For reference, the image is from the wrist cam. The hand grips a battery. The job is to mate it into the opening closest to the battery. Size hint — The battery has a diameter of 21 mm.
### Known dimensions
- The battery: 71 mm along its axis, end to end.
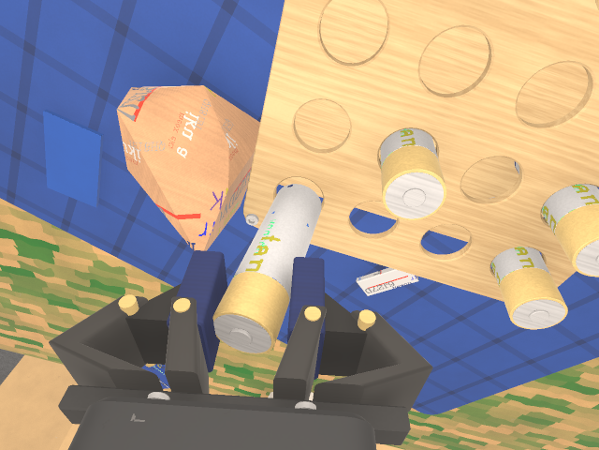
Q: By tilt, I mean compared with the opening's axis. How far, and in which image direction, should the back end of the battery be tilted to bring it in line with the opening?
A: 5.7° to the right
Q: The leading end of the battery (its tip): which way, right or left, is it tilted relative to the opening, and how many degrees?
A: Right, 5.7°
